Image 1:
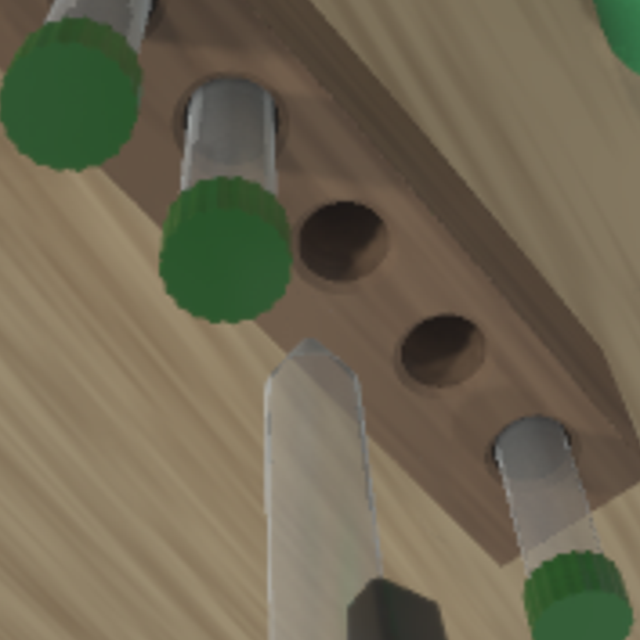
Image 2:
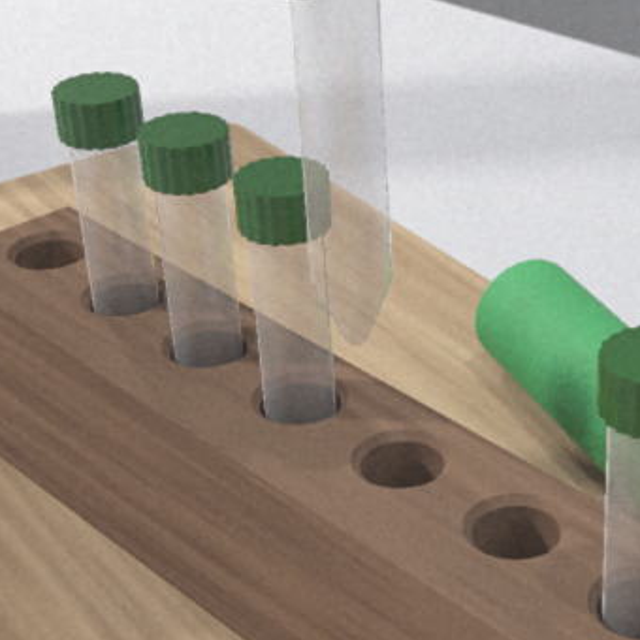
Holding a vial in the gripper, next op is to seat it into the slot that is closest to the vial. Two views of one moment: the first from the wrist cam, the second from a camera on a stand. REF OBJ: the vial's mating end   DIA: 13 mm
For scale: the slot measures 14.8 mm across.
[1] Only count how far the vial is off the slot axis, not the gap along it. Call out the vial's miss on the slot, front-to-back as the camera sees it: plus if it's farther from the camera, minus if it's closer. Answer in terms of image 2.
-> -2.6 mm
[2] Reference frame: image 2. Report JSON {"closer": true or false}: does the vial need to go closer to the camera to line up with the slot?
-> {"closer": false}
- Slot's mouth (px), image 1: (344, 246)
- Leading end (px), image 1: (309, 347)
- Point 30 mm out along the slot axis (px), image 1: (357, 348)
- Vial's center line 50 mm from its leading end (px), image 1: (326, 588)
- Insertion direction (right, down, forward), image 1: [-0.04, -0.54, 0.84]
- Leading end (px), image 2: (356, 340)
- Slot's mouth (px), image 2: (401, 457)
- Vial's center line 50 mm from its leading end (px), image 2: (337, 49)
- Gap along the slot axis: 25.6 mm
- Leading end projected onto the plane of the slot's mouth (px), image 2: (364, 468)
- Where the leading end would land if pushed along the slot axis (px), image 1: (303, 261)
